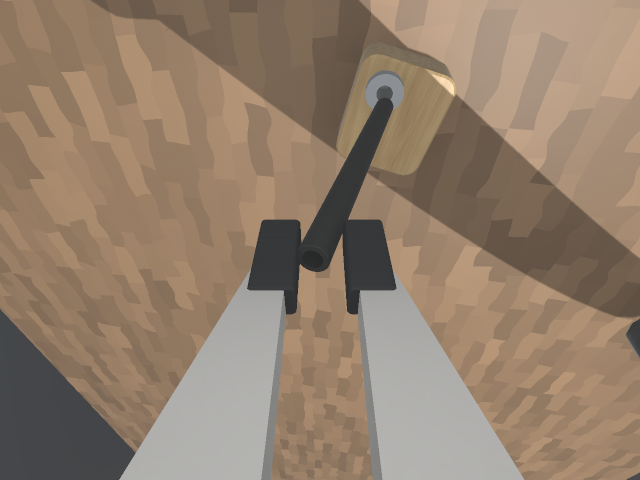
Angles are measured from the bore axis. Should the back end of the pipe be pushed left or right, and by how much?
Right, 8.7°

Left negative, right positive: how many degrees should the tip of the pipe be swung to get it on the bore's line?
-8.7°

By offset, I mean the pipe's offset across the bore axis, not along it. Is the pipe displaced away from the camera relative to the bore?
No

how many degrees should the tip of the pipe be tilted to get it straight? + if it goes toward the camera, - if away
+4.1°
